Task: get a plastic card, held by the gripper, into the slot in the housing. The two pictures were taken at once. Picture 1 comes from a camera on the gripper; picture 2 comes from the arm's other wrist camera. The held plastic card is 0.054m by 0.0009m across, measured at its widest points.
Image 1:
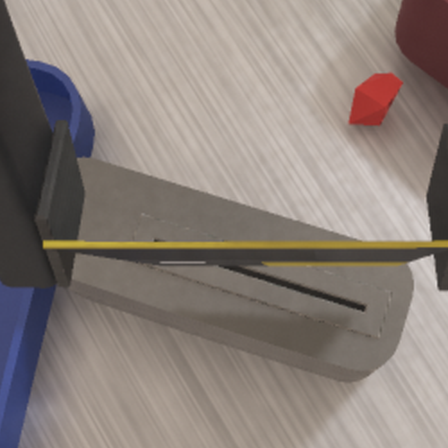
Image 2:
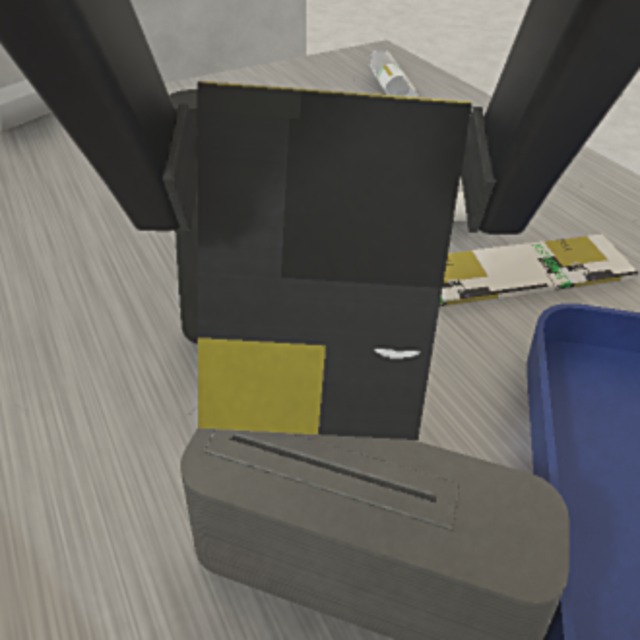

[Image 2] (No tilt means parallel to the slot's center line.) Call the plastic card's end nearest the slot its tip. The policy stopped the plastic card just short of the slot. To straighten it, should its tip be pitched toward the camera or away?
Its tip should be pitched away from the camera.
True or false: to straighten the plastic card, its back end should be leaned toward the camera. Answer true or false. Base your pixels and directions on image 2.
true
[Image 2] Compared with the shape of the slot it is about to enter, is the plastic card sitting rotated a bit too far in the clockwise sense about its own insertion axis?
No
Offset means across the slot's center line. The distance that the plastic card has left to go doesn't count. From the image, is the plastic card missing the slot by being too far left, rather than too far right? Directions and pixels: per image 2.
Yes
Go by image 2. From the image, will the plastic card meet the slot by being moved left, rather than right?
No
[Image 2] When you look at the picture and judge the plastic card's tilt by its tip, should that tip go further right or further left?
The tip should go further right.
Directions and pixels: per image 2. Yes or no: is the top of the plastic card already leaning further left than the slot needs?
no
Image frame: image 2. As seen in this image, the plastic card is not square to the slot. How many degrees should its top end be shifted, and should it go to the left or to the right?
3 degrees, to the left
